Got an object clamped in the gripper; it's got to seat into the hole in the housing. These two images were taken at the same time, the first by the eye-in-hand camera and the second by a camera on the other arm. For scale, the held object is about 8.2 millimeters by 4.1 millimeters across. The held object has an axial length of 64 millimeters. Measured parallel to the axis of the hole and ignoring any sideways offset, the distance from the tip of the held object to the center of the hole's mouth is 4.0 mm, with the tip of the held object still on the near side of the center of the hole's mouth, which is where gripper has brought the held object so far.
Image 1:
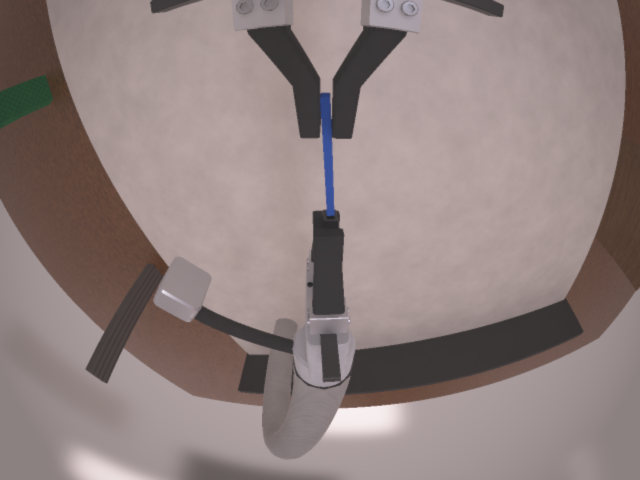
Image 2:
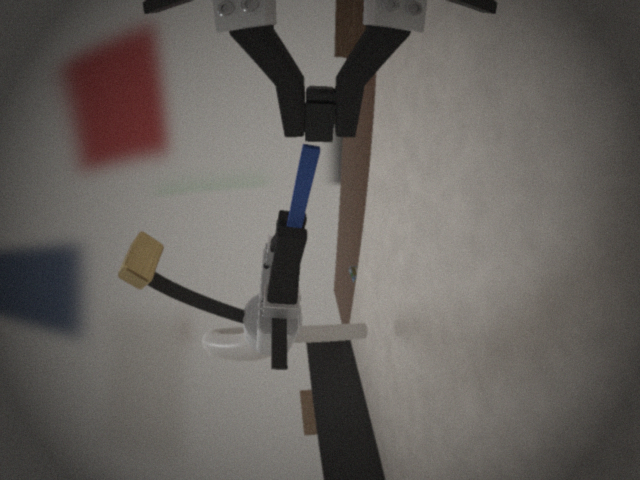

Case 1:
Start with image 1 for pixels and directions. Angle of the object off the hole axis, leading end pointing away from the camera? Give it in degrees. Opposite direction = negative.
11

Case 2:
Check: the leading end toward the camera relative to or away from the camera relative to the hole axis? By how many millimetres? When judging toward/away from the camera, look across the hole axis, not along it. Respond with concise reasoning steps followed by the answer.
Image 1: leading end at (330, 211), hole at (330, 214)
Image 2: leading end at (311, 146), hole at (318, 138)
Let g be the gap along the axis, d the offset away from image 1's camera, and s the offset to the right in image 1
s ≈ 0.1 mm
In image 1 it looks 1.9 mm out along the axis: 0.85 g + 0.53 d = 1.9
In image 2 it looks -2.9 mm across the axis (right is positive): 0.99 d - 0.11 s = -2.9
Solving: g = 4.1 mm, d = -2.9 mm
Answer: Toward, 2.9 mm
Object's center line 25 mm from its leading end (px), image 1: (329, 173)
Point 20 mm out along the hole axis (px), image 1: (331, 182)
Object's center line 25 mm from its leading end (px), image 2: (301, 190)
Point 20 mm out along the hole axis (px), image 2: (317, 174)
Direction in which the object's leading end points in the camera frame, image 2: [0.22, -0.69, -0.69]
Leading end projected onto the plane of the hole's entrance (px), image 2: (312, 138)
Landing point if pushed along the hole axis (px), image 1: (330, 217)
